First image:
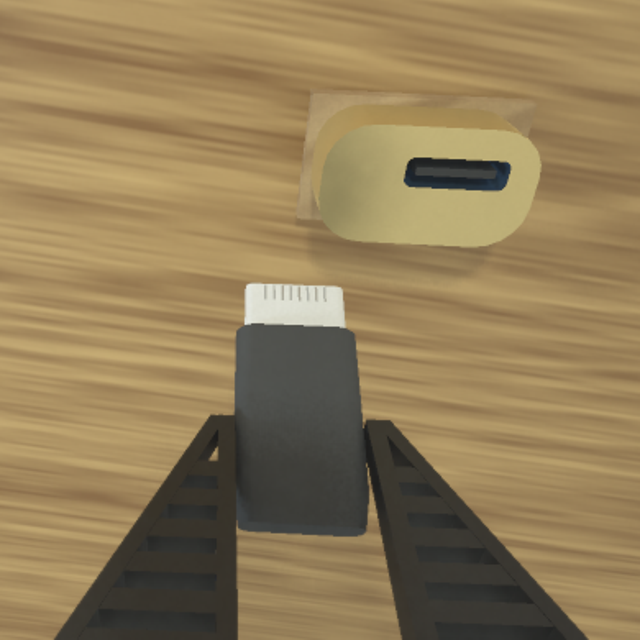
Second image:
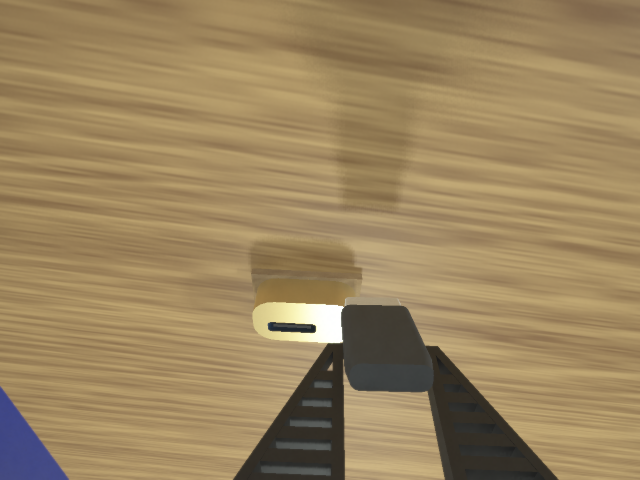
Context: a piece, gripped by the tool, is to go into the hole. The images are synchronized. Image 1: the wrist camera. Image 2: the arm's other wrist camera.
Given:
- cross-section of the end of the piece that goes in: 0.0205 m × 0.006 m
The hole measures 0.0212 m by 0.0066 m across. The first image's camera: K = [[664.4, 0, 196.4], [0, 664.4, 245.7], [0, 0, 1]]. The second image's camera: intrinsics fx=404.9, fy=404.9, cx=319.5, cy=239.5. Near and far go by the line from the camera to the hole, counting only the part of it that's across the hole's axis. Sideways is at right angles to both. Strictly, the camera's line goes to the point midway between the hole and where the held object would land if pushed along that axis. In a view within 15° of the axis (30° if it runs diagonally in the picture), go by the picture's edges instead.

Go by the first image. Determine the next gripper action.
Tilt the piece's back end 13 deg right and 24 deg toward the camera, pivoting on its leading end. Shift the piece 40.0 mm right and 7.7 mm toward the camera. Then push it straight in.

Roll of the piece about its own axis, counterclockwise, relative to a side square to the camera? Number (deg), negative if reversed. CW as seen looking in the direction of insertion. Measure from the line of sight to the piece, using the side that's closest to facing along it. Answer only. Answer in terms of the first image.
-7
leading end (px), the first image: (293, 291)
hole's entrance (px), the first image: (457, 174)
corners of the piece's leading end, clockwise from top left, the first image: (246, 282), (343, 286), (338, 300), (244, 296)
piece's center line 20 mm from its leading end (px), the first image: (296, 378)
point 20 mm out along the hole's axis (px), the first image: (491, 218)
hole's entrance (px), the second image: (292, 327)
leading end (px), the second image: (371, 304)
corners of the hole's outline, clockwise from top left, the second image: (267, 321), (316, 324), (316, 333), (268, 331)
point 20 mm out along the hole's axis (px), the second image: (287, 369)
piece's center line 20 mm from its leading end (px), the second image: (378, 328)
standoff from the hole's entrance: 6.5 mm
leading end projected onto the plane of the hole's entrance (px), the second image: (370, 291)
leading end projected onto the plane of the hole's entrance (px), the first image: (290, 275)
